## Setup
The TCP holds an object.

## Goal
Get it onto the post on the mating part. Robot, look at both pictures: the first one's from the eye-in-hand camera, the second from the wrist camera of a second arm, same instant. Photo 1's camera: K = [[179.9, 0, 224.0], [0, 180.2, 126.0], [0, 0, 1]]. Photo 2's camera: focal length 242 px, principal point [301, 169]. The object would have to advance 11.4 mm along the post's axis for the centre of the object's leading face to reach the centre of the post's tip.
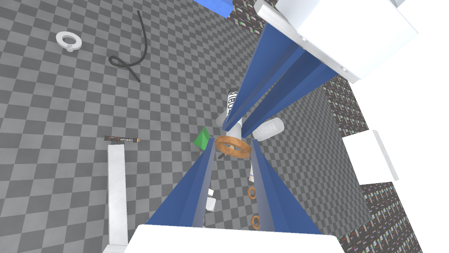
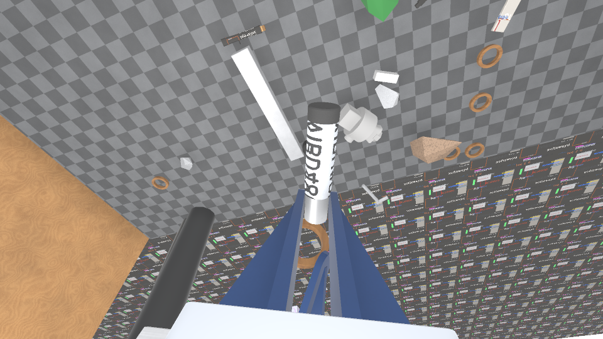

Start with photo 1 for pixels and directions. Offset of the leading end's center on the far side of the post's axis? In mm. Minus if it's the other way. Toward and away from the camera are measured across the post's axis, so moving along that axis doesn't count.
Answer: -11.1

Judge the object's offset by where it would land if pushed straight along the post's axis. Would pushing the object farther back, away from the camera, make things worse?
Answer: No

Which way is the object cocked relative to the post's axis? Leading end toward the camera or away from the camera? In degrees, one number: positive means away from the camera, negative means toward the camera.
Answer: -14

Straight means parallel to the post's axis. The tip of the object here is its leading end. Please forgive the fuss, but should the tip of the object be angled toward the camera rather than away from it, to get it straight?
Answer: No

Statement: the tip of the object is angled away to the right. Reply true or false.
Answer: true

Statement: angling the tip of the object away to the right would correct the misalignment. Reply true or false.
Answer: false
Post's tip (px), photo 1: [233, 141]
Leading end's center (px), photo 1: [233, 144]
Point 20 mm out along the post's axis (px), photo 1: [232, 160]
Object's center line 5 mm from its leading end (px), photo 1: [231, 150]
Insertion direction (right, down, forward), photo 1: [0.06, -0.76, 0.65]
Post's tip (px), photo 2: [315, 216]
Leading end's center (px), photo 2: [305, 240]
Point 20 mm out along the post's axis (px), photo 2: [313, 240]
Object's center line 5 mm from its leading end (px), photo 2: [304, 243]
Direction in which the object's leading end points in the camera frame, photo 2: [0.12, -0.66, -0.74]
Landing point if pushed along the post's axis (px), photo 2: [305, 226]
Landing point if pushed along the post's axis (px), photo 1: [234, 133]

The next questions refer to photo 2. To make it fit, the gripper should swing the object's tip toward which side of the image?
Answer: Left

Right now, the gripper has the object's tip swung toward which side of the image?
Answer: Right

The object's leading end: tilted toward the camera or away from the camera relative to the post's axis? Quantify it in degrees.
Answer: Toward, 20°
